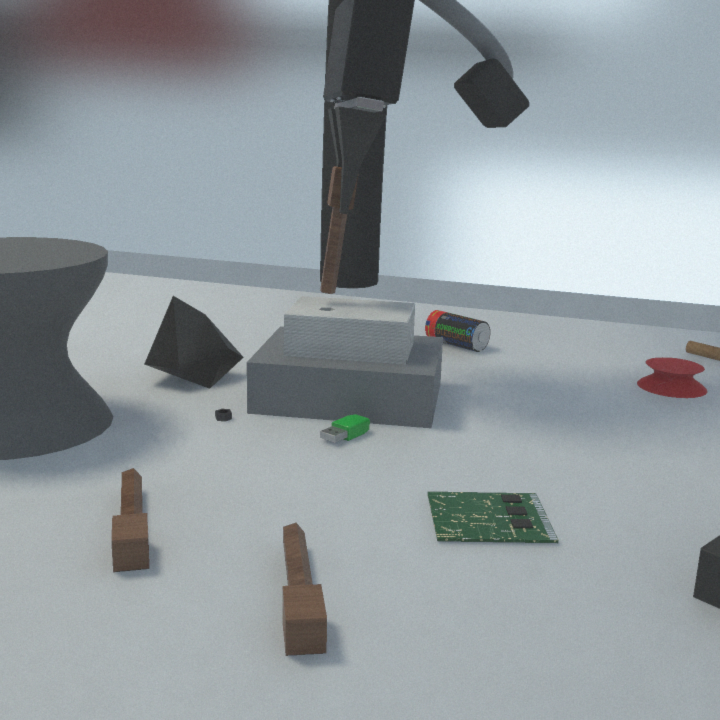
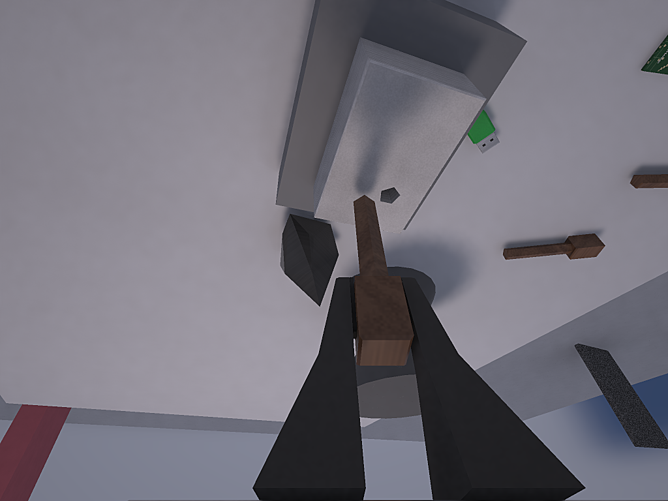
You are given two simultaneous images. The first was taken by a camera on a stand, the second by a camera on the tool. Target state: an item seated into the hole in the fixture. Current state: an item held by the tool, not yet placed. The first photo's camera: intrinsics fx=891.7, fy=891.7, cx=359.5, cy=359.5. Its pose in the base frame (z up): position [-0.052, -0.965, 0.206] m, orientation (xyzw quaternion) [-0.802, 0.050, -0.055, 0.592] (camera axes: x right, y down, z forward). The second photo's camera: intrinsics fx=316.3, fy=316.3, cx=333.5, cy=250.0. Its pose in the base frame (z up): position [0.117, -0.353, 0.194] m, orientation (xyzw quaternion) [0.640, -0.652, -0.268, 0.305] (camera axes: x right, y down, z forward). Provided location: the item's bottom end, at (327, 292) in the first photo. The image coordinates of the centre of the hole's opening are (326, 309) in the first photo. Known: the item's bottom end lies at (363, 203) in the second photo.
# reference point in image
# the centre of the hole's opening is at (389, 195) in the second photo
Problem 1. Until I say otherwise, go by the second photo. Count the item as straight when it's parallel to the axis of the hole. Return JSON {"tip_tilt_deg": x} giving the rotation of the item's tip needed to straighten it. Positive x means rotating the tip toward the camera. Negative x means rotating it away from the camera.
{"tip_tilt_deg": 8}
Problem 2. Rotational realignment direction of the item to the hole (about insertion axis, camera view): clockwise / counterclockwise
clockwise
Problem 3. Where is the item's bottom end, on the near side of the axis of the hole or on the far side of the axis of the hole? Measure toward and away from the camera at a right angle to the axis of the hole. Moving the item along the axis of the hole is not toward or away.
Near side
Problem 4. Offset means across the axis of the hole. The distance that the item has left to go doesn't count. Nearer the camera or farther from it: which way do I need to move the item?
Farther from it.
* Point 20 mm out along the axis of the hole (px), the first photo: (327, 279)
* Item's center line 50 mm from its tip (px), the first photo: (338, 219)
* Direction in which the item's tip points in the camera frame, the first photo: [-0.16, 0.96, 0.22]
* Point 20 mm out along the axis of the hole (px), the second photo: (396, 221)
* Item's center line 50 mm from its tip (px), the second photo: (373, 273)
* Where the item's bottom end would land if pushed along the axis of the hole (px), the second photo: (361, 194)
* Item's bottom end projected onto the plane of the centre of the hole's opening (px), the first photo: (326, 304)
